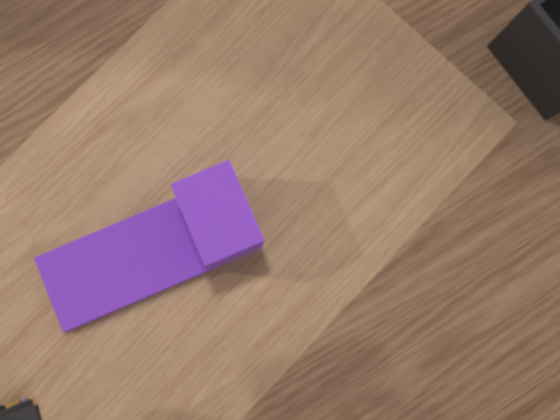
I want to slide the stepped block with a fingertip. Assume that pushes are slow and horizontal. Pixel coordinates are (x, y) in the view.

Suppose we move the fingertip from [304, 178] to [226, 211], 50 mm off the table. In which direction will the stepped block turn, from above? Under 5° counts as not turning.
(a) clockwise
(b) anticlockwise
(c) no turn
c
